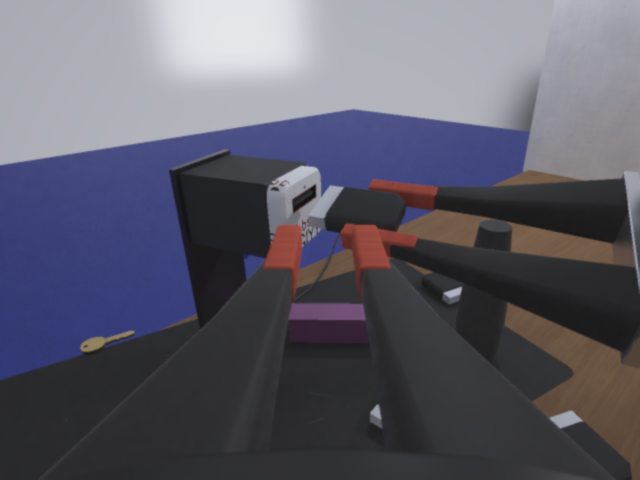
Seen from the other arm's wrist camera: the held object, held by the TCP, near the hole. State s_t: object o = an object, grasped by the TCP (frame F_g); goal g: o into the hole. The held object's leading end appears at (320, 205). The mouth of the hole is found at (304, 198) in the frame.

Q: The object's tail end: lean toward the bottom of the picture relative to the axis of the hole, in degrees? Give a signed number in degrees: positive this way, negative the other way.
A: 1
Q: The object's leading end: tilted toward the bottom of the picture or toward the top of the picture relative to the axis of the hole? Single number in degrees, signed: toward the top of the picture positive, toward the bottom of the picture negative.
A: 1
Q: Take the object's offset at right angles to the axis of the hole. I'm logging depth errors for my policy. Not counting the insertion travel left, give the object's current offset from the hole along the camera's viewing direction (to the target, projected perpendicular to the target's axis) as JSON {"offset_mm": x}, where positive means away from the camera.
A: {"offset_mm": -8.8}
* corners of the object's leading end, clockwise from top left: (329, 185), (331, 196), (310, 226), (307, 215)
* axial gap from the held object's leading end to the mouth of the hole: 15.0 mm
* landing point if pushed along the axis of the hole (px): (297, 202)
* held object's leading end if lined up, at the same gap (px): (327, 201)
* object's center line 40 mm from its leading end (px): (387, 216)
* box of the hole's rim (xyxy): [292, 184, 316, 213]
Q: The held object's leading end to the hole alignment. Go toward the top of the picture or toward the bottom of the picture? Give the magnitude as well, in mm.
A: up, 3.0 mm
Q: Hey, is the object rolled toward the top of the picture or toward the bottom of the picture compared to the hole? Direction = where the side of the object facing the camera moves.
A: down
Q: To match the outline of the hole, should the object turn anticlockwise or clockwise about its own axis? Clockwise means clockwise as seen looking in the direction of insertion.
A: clockwise
